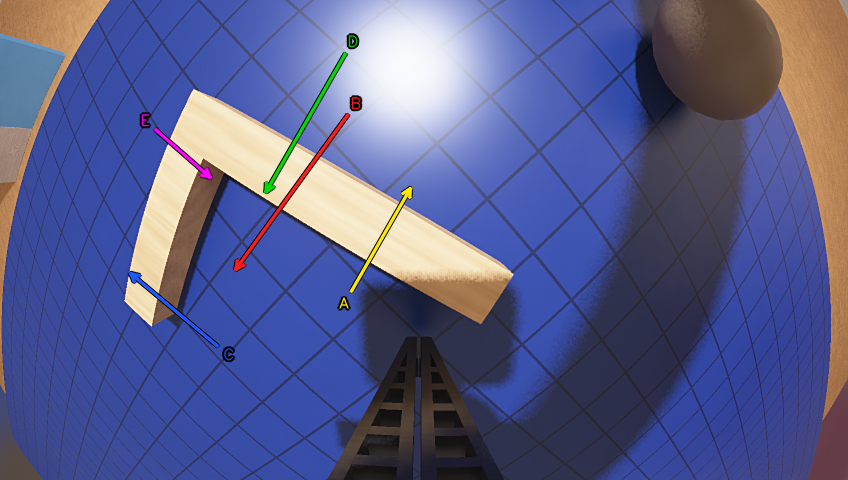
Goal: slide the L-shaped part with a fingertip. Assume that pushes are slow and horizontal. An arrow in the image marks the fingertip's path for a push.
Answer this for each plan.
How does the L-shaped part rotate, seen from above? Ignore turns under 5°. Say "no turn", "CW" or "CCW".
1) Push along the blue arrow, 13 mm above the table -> CW
